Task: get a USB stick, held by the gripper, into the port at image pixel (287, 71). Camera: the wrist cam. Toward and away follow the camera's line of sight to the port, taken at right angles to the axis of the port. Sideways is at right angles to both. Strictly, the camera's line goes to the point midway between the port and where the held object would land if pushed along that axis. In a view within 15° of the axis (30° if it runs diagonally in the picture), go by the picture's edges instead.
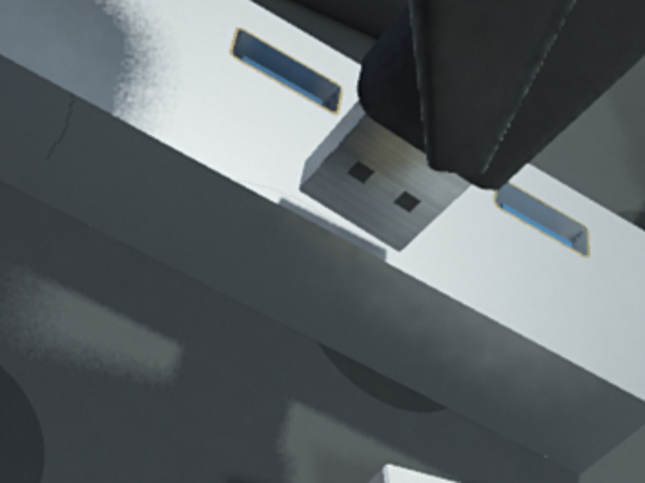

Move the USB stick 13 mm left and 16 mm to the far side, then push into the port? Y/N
No. Swing the USB stick's upper end 4 deg left and 3 deg to the far side, pivoting on its lower end. Then make that move, and slide it straight in.
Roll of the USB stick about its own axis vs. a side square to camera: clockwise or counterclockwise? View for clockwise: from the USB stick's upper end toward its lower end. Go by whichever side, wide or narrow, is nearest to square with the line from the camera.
Counterclockwise
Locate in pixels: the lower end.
(351,208)
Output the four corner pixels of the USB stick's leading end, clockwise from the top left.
(303,160), (404,223), (399,255), (296,191)
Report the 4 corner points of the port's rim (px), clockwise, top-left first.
(238,27), (341,87), (336,114), (230,54)
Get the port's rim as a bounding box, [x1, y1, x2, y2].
[230, 27, 341, 114]
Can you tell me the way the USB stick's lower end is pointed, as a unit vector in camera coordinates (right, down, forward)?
[-0.49, 0.41, 0.77]
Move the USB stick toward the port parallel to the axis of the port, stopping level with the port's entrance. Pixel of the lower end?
(338,225)
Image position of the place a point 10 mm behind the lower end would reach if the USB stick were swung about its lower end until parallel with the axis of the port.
(410,132)
